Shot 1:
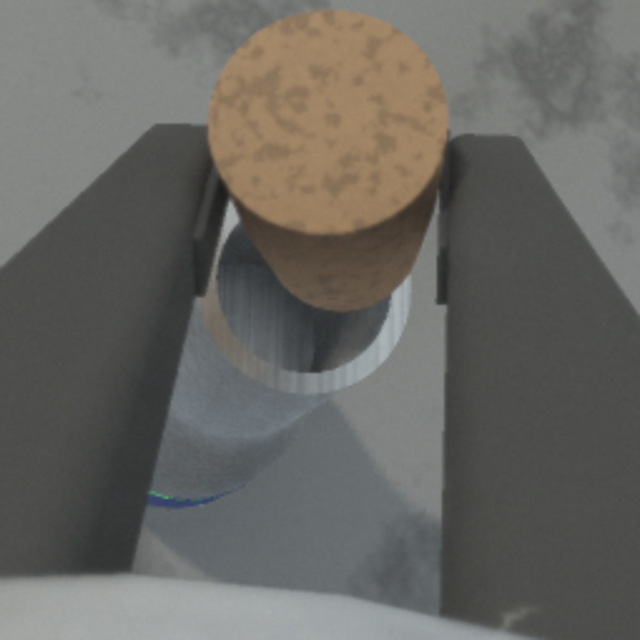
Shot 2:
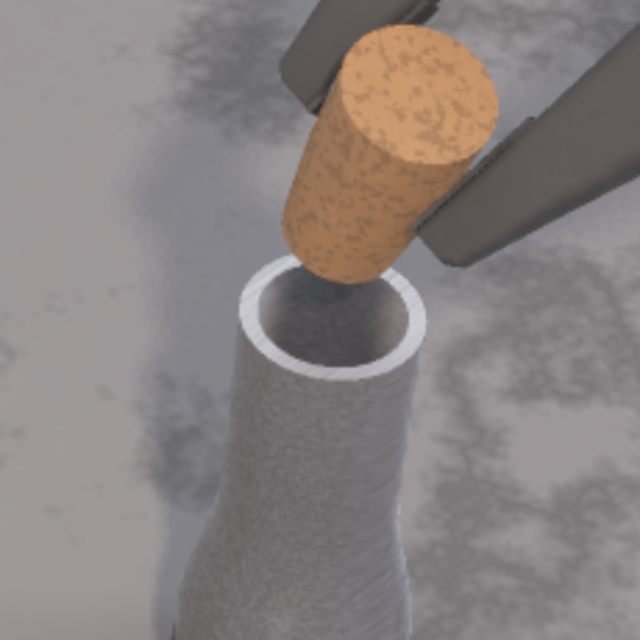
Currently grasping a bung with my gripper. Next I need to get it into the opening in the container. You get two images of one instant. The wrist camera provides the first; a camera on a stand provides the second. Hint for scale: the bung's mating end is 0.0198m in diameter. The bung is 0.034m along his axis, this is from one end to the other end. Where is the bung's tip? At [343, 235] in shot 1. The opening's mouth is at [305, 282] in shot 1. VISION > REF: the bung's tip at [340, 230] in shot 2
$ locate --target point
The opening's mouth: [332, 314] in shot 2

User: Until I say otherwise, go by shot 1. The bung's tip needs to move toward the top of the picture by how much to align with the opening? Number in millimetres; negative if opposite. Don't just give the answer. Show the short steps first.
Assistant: Tip at [343, 235], opening at [305, 282]
Gap along the axis ≈ 16.7 mm
Pushed straight in, it lands at [302, 271]
Its miss has a component of 10.5 px toward the top of the picture
Scale that way ≈ 8.54 px/mm
Offset = 10.5 / 8.54 = 1.2 mm
=> -1.2
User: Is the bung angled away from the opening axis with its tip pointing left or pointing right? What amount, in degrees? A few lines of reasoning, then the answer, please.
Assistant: Tip at [343, 235]
30 mm back along its center line: [330, 134]
If it were straight, that would be at [435, 152]
The difference has a component of 101.4 px left
At about 10.69 px/mm, that's 101.4 / 10.69 = 9.5 mm
Its rear end leans asin(9.5 / 30) = 18° that way, so its tip points right
=> Right, 18 deg
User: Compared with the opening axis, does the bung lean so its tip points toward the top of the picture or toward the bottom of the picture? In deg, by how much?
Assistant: Down, 2 deg
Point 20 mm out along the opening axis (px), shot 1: [355, 239]
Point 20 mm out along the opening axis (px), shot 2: [347, 206]
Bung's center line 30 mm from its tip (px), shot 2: [410, 110]
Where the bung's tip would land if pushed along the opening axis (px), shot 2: [328, 320]
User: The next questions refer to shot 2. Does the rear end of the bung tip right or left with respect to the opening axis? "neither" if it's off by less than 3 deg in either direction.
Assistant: Right
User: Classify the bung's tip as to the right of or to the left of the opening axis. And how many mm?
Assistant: Left, 0.4 mm
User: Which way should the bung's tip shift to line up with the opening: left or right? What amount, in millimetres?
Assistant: Right, 0.4 mm
